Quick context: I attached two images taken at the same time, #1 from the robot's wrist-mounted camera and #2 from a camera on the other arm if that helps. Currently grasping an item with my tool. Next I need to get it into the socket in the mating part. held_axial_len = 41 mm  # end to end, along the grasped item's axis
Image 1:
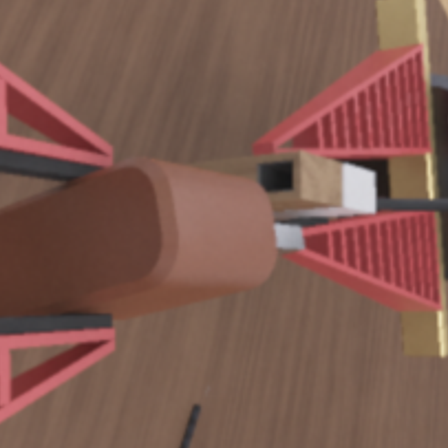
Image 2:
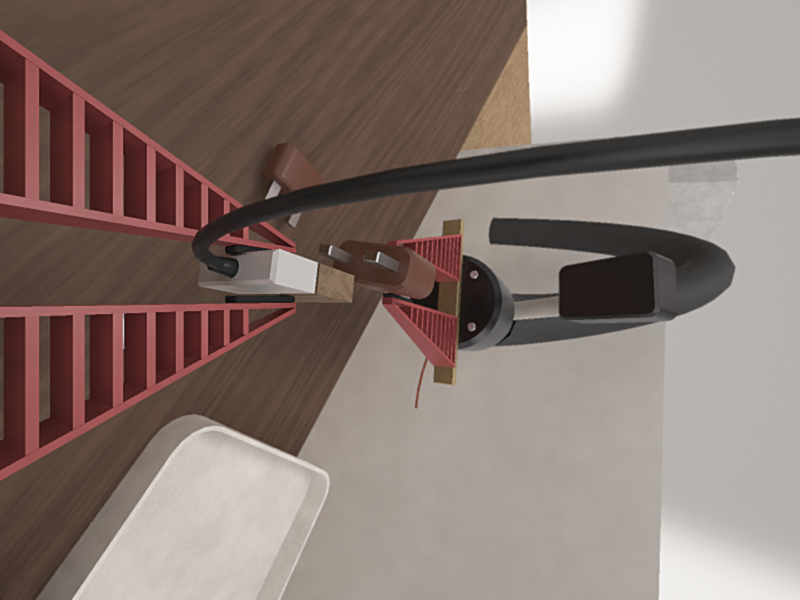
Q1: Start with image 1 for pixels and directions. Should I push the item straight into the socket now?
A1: Not yet. Turn the item 10 degrees clockwise, as seen from its tail end. Move the item 13.6 mm toward the top of the picture and 9.6 mm further from the camera. Then guide it straight in.

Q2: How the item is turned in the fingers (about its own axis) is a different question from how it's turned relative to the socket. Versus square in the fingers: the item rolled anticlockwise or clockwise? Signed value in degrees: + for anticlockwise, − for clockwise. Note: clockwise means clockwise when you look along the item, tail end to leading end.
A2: 10
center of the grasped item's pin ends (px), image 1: (240, 255)
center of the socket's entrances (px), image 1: (228, 181)
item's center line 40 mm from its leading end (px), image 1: (64, 246)
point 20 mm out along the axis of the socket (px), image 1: (158, 167)
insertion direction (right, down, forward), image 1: [0.47, 0.00, 0.88]
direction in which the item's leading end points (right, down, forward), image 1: [0.49, 0.00, 0.87]
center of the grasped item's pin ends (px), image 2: (346, 252)
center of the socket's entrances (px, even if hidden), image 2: (315, 289)
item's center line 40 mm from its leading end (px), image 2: (396, 275)
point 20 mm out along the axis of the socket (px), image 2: (349, 298)
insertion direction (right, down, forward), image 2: [-0.50, -0.16, -0.85]
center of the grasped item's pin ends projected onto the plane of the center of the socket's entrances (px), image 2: (335, 247)
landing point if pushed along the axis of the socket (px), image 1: (259, 256)
